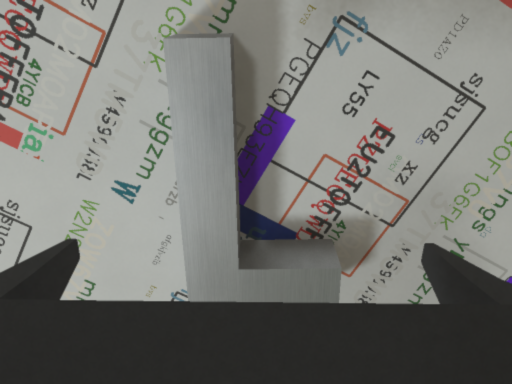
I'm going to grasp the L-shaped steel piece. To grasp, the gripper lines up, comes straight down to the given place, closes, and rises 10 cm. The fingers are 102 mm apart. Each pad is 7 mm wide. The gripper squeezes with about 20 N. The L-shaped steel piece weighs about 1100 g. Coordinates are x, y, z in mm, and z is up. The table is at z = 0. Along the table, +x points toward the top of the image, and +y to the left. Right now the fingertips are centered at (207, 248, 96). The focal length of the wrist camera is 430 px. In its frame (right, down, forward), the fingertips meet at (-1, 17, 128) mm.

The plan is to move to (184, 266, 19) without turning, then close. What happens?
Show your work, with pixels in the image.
Open fingertips: (107, 206) and (320, 209)
Their height above the table: 19 mm
Way in: clear.
The fingers overlap it by 9 mm from their tips.
Width at the pads: 26 mm
Once gripped, the pads press on it head-on.
Weight: about 1100 g
Center of mass: (232, 209), 11 mm horizontally from the middle of where it's gripped
The pads can hold that.
Answer: It's held firmly, and lifts cleanly.
